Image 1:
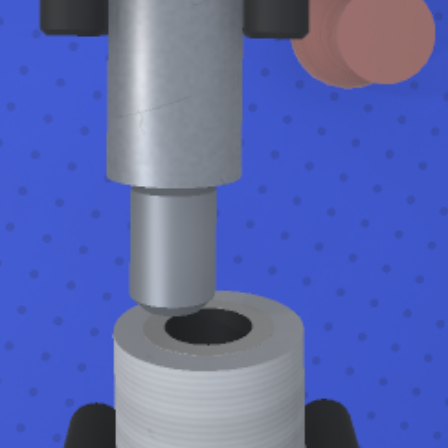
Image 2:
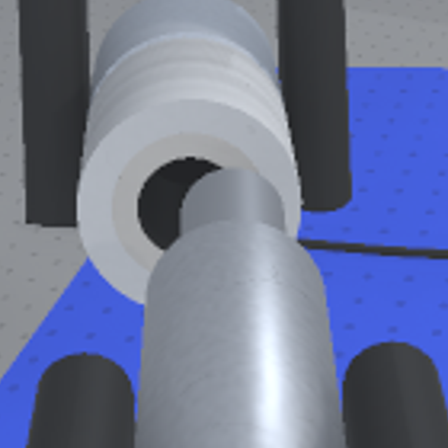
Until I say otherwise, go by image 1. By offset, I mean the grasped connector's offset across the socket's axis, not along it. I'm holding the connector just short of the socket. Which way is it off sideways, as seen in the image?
Left.
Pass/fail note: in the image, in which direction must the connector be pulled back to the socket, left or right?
Right
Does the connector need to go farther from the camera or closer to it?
Farther from the camera, by 1.1 mm.
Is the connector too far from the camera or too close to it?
Too close to the camera, by 1.1 mm.
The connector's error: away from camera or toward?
Toward the camera.
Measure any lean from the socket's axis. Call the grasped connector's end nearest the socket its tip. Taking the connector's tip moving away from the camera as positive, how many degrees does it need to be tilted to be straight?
3°
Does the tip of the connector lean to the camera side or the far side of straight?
It leans to the camera side, by 3°.
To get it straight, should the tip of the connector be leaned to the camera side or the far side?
Lean it 3° to the far side.
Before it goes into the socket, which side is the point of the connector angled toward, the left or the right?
It's angled toward the left.
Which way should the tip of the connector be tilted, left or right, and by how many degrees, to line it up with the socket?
Right, 2 degrees
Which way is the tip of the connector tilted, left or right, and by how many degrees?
Left, 2 degrees
